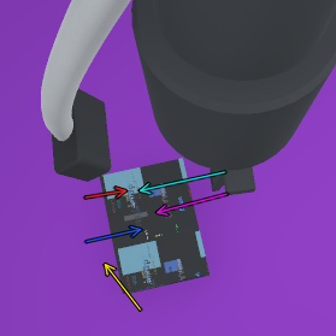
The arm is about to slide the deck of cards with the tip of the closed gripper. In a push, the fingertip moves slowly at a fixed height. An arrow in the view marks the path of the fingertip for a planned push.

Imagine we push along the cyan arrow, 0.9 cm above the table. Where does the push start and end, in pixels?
From (225, 172) to (140, 190)

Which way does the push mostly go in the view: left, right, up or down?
left

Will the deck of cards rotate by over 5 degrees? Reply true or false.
true
